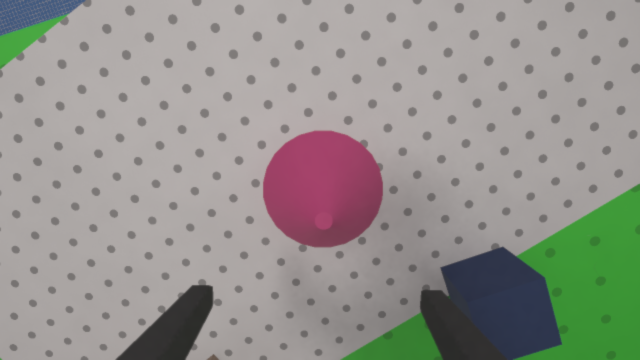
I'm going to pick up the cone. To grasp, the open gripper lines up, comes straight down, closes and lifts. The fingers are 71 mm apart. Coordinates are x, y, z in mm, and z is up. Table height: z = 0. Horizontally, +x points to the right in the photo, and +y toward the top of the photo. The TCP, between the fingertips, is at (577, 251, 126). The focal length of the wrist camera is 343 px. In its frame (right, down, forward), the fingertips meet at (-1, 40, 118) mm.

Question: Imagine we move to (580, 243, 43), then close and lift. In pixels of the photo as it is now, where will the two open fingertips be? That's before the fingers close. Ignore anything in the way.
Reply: (262, 233) and (384, 235)

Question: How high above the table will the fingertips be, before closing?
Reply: 43 mm

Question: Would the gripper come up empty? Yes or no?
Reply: Yes

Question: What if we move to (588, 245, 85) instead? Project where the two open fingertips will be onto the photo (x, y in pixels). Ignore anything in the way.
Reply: (264, 259) and (418, 262)

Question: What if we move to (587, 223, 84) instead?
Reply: (262, 303) and (411, 306)

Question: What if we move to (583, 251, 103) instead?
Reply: (244, 265) and (418, 269)

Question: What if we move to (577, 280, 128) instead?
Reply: (206, 212) and (427, 217)
